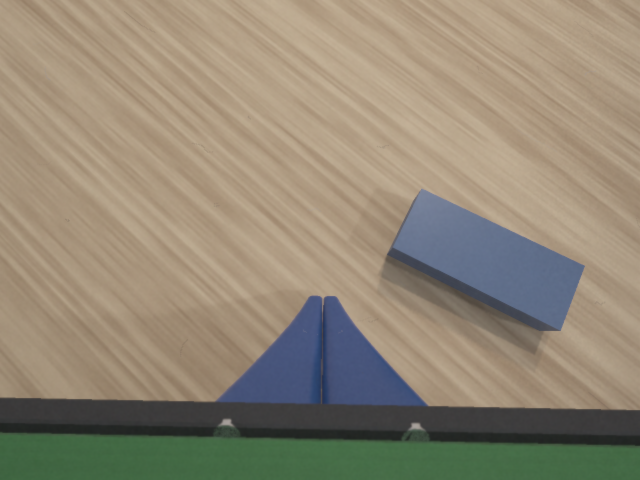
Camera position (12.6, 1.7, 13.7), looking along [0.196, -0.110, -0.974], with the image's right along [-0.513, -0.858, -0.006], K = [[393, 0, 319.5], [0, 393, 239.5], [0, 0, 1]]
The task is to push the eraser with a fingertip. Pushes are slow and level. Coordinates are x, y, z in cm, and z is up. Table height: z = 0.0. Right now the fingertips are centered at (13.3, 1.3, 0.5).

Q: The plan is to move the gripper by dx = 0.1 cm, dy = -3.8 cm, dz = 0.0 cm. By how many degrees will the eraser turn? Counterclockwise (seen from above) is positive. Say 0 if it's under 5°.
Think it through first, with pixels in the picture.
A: The push goes from (322, 306) to (416, 247).
In the picture, it goes mostly right.
The center of mass is at (480, 259).
The push's line passes above the center of mass.
Pushing right, above the center of mass, turns it clockwise.
Answer: -15
